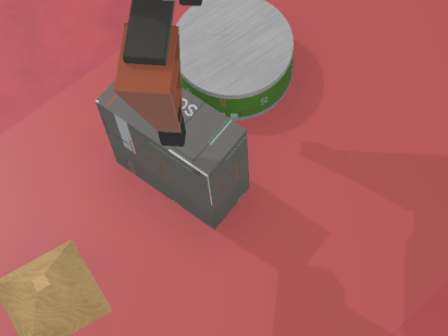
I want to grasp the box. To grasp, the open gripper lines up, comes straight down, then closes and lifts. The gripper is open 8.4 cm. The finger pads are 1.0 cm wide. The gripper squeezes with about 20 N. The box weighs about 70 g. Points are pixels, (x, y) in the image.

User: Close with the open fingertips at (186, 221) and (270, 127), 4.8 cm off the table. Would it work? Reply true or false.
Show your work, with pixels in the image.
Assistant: Way in: clear.
The fingers overlap it by 3.5 cm from their tips.
Width at the pads: 3.8 cm
Once gripped, the pads press on it head-on.
Weight: about 70 g
Center of mass: (177, 147), 4.2 cm horizontally from the middle of where it's gripped
The pads can hold that.
Answer: true
